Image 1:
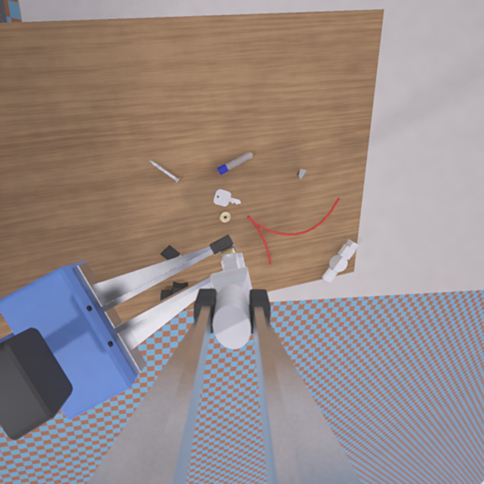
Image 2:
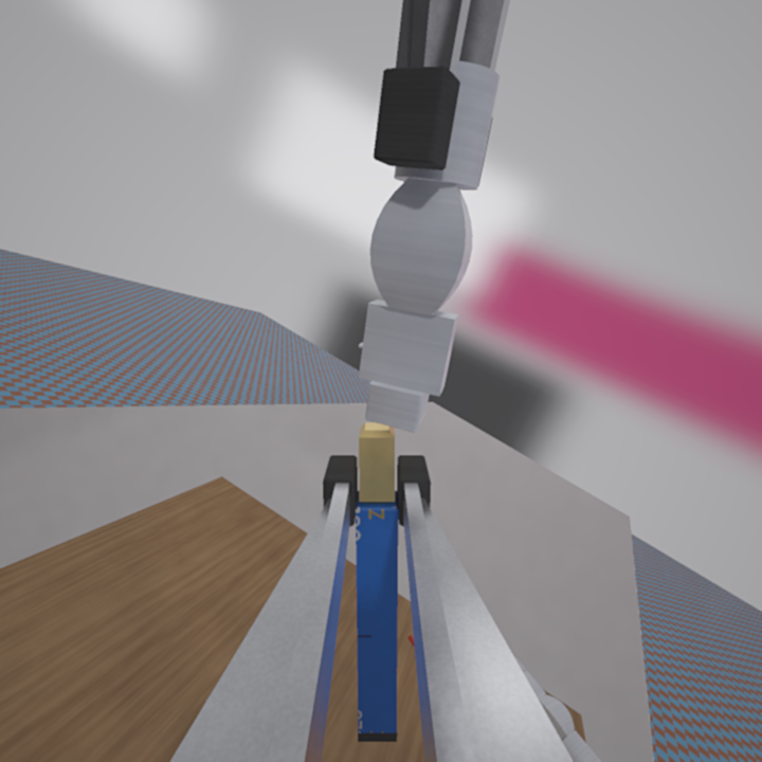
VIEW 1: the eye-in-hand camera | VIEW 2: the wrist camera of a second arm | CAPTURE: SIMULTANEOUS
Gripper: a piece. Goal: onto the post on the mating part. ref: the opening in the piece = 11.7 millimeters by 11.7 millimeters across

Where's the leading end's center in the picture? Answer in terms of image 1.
[234, 264]
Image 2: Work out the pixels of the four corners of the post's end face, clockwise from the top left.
[365, 422], [388, 422], [389, 430], [364, 430]
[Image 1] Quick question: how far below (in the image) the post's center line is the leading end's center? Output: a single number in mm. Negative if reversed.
5.3
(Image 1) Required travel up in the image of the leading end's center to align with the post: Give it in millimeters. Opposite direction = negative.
5.3
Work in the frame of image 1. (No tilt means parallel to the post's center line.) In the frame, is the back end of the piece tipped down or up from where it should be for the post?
down
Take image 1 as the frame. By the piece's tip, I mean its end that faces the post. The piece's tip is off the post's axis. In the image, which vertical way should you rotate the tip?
Down
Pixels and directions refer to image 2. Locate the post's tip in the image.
[377, 426]
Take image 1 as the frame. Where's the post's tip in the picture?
[230, 257]
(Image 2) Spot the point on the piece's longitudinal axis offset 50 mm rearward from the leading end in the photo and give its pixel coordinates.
[423, 254]
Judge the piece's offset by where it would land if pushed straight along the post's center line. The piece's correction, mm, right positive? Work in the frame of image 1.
-3.0 mm
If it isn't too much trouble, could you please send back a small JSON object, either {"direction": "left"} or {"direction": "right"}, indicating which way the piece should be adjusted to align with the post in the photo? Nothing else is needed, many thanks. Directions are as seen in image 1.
{"direction": "left"}
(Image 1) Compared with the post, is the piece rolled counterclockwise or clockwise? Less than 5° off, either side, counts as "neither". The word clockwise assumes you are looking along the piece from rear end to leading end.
clockwise
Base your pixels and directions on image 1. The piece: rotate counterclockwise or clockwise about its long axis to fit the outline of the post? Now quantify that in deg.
counterclockwise, 16°
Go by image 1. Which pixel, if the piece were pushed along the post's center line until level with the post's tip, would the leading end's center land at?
[234, 263]
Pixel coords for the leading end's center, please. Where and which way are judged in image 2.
[396, 417]
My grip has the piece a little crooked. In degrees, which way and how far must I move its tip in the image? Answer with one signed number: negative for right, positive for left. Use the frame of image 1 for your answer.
3°
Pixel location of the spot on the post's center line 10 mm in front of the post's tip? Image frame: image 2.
[376, 395]
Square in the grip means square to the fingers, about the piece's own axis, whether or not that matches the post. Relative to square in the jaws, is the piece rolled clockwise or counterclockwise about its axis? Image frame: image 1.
counterclockwise
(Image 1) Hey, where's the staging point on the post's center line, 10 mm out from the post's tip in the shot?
[230, 258]
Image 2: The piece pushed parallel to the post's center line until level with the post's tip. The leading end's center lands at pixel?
[395, 426]
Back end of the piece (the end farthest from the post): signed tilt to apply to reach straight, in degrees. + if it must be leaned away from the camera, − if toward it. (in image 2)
8°
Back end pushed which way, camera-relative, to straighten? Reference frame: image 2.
Away from the camera.
